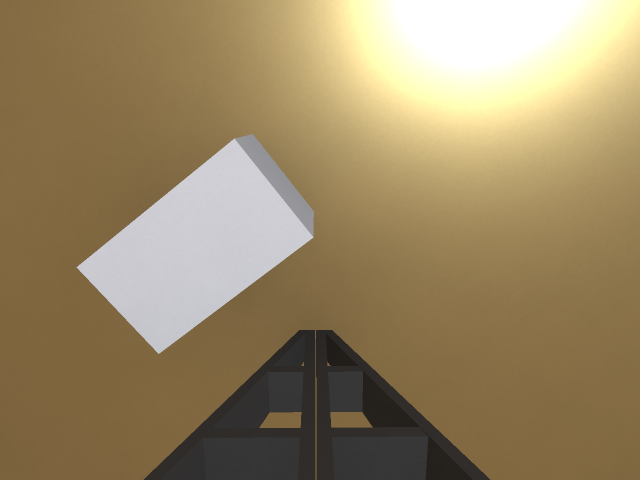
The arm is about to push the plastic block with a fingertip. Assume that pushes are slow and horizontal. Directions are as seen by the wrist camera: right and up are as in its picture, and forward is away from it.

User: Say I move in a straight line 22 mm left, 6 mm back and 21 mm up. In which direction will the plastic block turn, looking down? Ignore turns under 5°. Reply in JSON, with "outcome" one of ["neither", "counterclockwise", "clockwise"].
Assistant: {"outcome": "clockwise"}
